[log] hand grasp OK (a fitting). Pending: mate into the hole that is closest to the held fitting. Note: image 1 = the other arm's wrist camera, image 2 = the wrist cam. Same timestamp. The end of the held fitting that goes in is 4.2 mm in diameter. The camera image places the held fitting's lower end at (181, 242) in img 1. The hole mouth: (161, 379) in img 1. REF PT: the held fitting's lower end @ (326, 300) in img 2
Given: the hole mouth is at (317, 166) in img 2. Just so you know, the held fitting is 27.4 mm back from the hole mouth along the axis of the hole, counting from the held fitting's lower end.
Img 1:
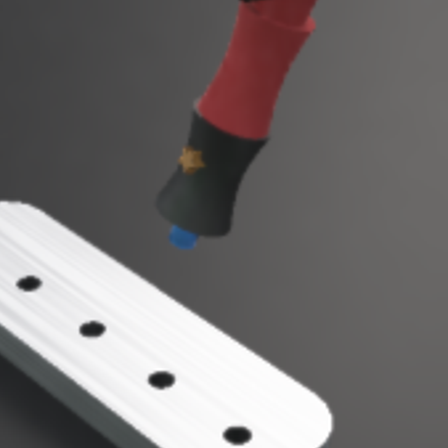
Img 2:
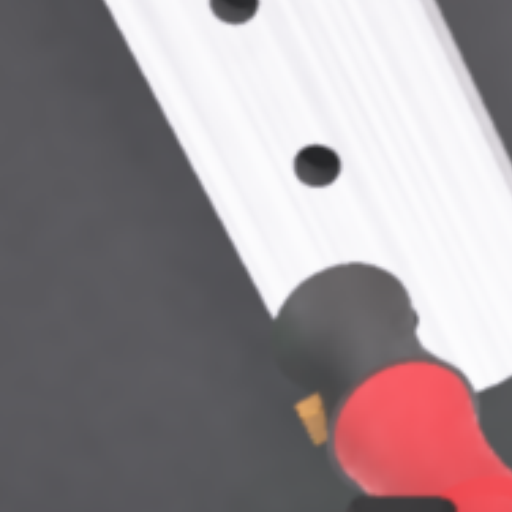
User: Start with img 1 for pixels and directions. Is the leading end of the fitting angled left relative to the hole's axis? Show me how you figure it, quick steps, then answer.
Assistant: Leading end at (181, 242)
30 mm back along its center line: (255, 65)
If it were straight, that would be at (179, 61)
The difference has a component of 76.6 px right
At about 7.19 px/mm, that's 76.6 / 7.19 = 10.7 mm
Its back end leans asin(10.7 / 30) = 21° that way, so its leading end points left
Answer: yes
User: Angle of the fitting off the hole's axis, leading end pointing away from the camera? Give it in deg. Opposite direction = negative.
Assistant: -5
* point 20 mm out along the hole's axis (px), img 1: (159, 282)
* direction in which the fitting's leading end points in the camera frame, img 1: [-0.31, 0.73, 0.61]
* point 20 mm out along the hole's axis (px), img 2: (295, 255)
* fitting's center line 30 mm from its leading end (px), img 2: (439, 483)
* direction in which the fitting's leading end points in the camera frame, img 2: [-0.43, -0.34, 0.83]
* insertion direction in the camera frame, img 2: [-0.08, -0.33, 0.94]
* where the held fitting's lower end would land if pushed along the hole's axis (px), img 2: (352, 173)
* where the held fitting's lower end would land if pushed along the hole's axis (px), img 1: (182, 378)
